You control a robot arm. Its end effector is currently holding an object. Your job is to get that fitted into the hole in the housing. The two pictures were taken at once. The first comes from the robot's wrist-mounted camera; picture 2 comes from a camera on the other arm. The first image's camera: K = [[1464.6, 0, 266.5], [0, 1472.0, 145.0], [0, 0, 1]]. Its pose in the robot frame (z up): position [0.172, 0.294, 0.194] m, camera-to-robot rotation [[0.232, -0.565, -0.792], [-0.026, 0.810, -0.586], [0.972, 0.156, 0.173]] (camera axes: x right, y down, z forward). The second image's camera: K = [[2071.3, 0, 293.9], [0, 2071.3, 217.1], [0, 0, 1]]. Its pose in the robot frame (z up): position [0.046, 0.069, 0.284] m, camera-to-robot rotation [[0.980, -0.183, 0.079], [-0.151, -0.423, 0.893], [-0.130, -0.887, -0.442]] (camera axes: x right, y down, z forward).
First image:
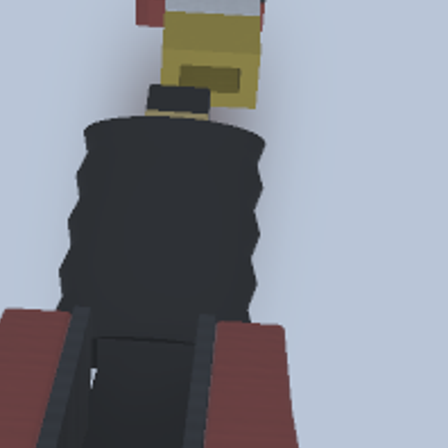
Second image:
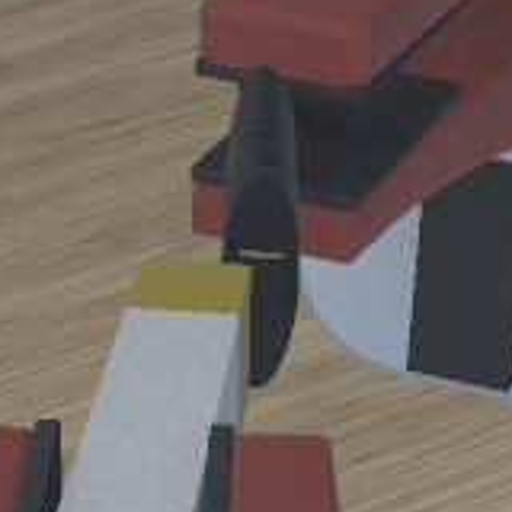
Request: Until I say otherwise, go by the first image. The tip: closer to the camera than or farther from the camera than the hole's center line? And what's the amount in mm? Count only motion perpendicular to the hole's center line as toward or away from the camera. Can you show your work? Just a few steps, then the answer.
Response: The first image: tip at (179, 96), hole at (209, 79)
The second image: tip at (259, 317), hole at (196, 329)
Let g be the gap along the axis, d the offset away from the first image's camera, and s the offset to the right in the first image
s ≈ -3.0 mm
In the first image it looks 1.9 mm out along the axis: 0.62 g + 0.79 d + 0.01 s = 1.9
In the second image it looks 4.3 mm across the axis (right is positive): -0.98 d - 0.21 s = 4.3
Solving: g = 7.9 mm, d = -3.7 mm
Answer: Closer, 3.7 mm
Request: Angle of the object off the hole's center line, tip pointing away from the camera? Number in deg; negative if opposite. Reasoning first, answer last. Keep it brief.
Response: If it were straight, the object would be seen about 39° from end-on
It's seen about 44° from end-on
Its back end leans 44 - 39 = 5° farther from the camera, so its tip points closer to the camera
Answer: -5
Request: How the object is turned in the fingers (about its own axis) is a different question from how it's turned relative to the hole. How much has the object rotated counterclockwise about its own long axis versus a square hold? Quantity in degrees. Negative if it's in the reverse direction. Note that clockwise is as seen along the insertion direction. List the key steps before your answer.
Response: Across its tip, its midline runs from (149, 94) to (210, 98)
Square in the fingers, that would run from (149, 94) to (210, 98)
So it's rolled about 0°
Answer: 0
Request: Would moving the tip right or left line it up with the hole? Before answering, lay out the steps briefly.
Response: Tip at (179, 96), hole at (209, 79)
Gap along the axis ≈ 7.8 mm
Pushed straight in, it lands at (182, 50)
Its miss has a component of 28.4 px left
Scale that way ≈ 9.34 px/mm
Offset = 28.4 / 9.34 = 3.0 mm
Answer: Right
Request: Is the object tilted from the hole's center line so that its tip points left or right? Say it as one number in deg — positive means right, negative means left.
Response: +3
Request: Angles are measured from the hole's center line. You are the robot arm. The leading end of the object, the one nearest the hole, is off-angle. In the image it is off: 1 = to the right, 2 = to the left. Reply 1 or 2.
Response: 1
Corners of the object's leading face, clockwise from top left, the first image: (149, 83), (210, 87), (210, 109), (149, 105)
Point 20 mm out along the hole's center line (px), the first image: (205, 206)
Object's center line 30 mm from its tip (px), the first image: (151, 334)
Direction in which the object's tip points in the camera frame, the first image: [0.04, -0.72, 0.69]
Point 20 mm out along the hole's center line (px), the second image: (229, 205)
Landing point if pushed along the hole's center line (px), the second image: (247, 371)
